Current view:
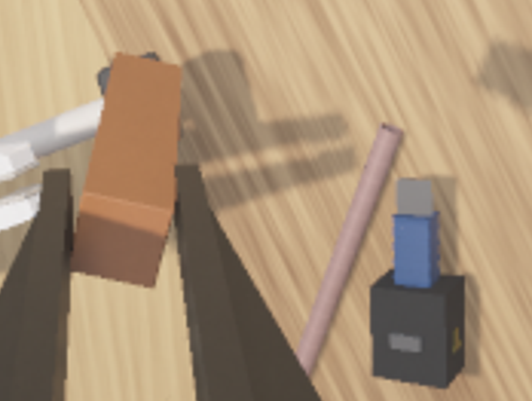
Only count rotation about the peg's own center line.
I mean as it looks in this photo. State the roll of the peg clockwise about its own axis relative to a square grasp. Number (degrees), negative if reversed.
+14
